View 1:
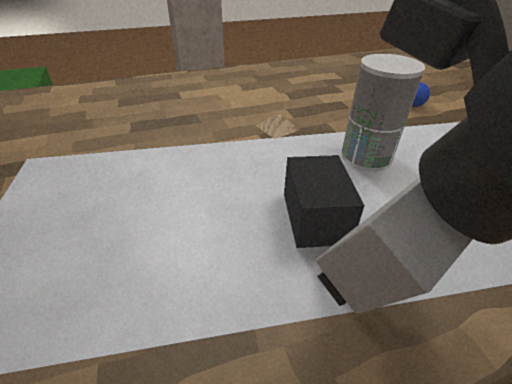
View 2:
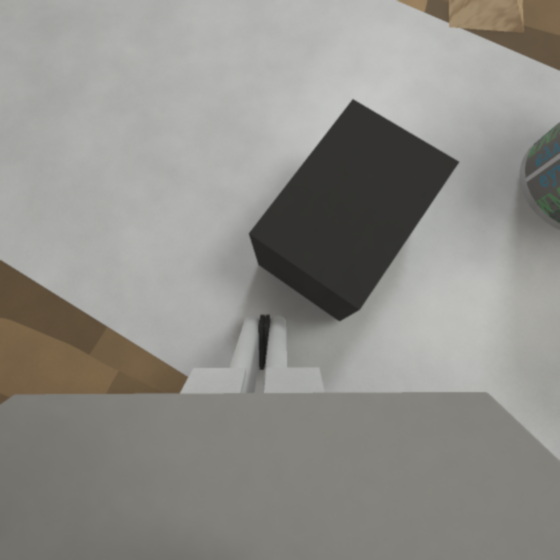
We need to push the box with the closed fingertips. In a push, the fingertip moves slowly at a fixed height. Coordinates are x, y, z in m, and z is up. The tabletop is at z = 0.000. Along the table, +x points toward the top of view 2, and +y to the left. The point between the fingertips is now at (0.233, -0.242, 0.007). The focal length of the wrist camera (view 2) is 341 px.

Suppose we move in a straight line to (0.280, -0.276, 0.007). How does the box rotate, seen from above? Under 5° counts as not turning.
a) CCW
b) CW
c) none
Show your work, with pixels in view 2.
The push goes from (265, 335) to (329, 247).
In view 2, it goes mostly up.
The center of mass is at (345, 220). Projected to the push's height, it's at (339, 233).
The push's line passes through the center of mass.
Pushing up, through the center of mass, slides it with almost no turn.
Answer: c

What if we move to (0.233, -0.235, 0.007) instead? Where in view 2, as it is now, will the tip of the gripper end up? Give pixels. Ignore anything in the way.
(251, 335)
